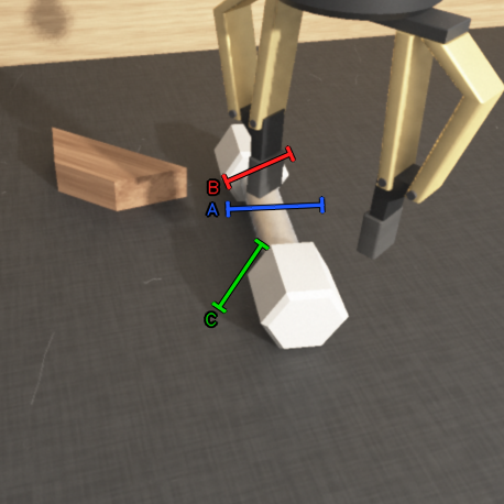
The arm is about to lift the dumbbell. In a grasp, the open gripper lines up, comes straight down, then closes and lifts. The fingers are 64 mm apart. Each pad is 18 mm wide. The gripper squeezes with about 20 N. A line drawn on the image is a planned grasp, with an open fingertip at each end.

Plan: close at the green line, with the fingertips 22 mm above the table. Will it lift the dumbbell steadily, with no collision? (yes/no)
no
